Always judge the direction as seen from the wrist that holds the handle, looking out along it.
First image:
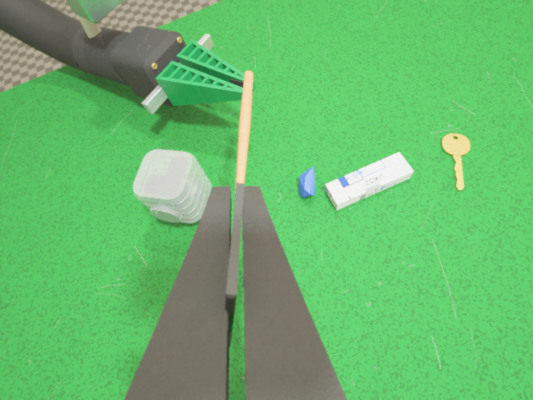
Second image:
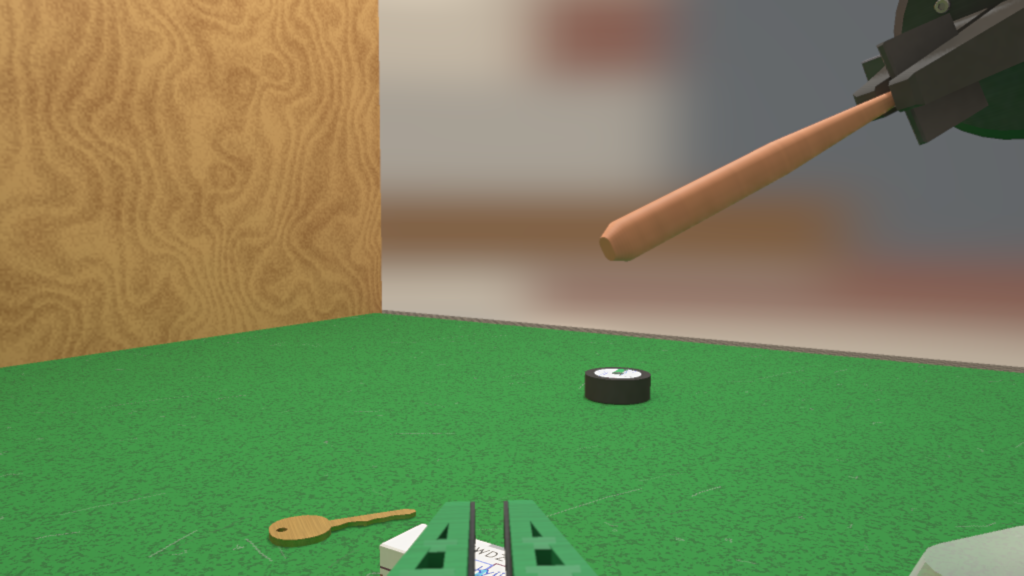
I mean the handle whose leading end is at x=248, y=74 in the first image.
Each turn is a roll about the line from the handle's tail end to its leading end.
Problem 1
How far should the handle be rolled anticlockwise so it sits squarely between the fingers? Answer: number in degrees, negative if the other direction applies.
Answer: +5
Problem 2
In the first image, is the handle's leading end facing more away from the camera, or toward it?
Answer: away
